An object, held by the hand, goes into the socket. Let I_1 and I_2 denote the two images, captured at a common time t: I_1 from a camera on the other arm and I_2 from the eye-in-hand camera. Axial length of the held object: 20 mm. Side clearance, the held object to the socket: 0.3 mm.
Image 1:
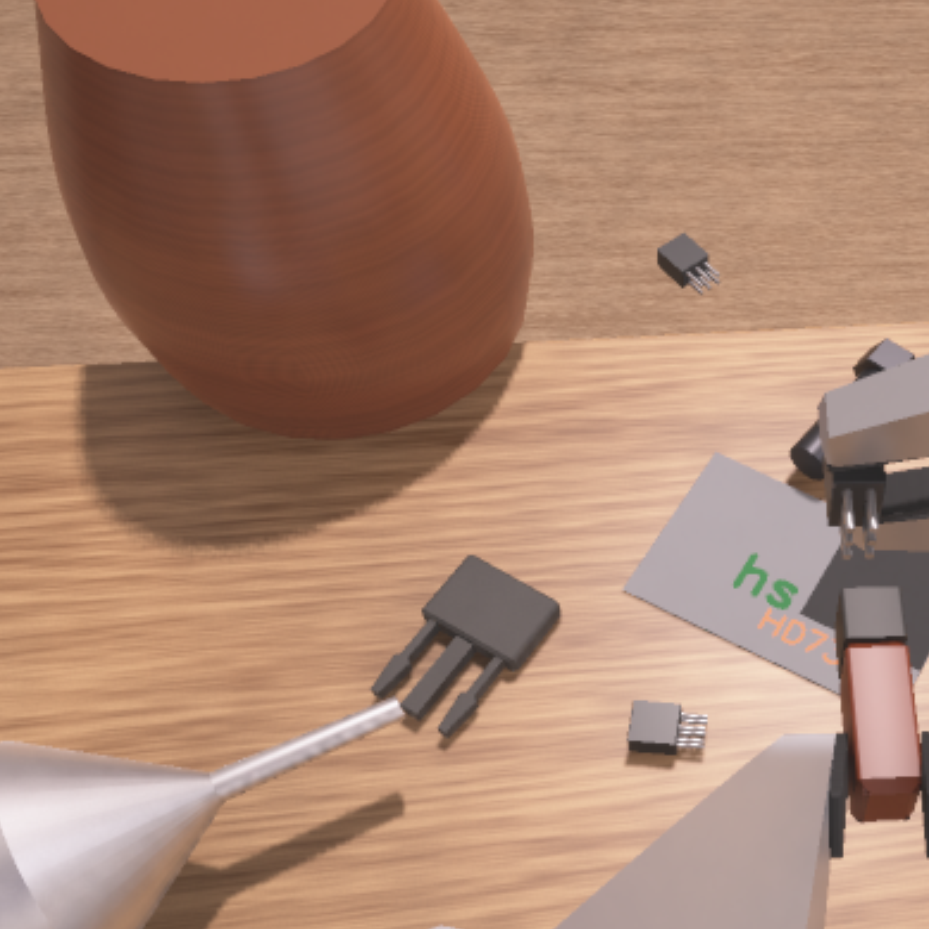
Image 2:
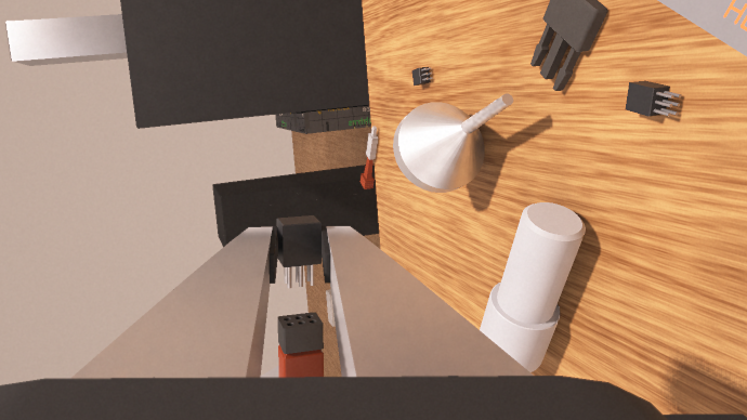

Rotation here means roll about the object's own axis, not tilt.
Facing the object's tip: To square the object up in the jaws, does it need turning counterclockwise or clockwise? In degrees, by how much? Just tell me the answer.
counterclockwise, 14.2°

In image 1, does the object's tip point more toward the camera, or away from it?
toward

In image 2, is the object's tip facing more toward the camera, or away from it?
away
